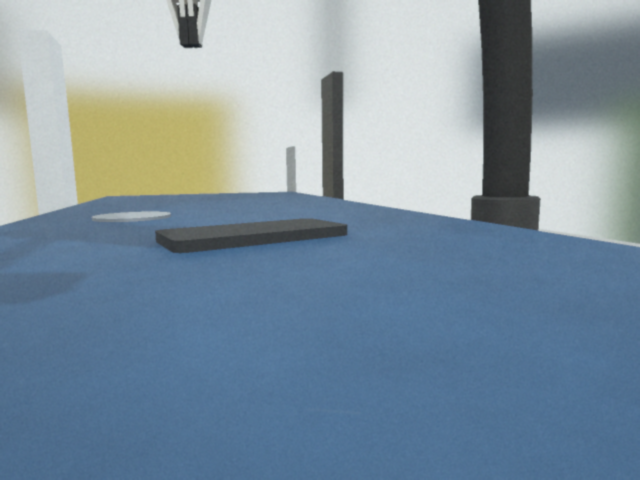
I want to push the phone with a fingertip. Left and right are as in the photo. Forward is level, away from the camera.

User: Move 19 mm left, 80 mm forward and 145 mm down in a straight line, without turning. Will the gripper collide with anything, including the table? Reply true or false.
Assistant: true
